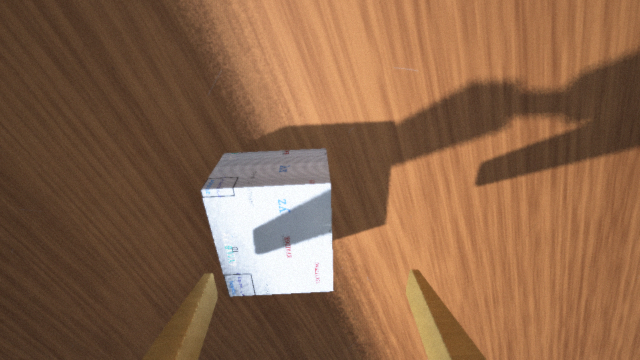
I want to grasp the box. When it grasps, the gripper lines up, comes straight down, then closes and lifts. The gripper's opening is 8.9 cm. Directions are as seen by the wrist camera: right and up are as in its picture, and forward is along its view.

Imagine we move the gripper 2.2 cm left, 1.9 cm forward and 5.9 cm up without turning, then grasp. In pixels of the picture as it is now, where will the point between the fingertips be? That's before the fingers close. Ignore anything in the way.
[271, 156]

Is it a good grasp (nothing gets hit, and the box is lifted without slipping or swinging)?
Yes.
